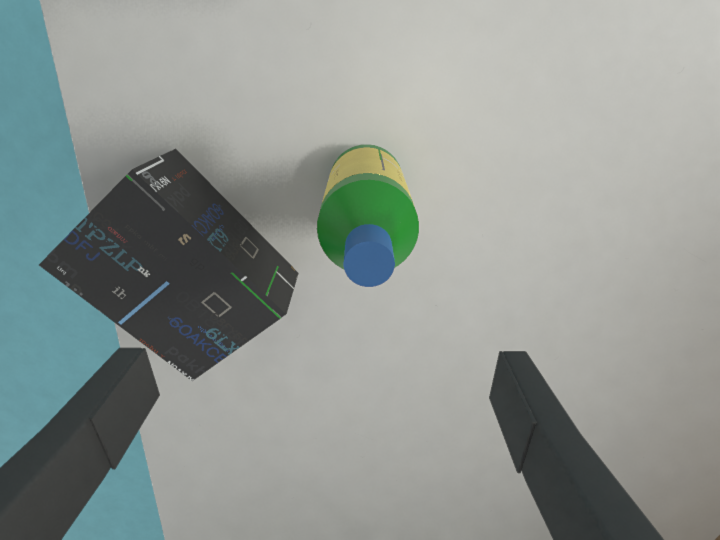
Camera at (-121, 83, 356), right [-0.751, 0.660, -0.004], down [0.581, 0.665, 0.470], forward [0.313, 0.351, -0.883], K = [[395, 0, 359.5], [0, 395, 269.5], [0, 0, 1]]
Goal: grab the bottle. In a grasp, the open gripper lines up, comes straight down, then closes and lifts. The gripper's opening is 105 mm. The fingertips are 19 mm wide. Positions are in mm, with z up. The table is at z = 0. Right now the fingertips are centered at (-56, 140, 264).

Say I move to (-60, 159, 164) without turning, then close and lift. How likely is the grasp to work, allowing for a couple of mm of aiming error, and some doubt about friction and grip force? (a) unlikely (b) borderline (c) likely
b

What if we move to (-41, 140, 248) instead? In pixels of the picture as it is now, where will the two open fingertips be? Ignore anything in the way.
(148, 362) and (443, 365)

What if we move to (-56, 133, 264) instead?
(136, 360) and (482, 363)
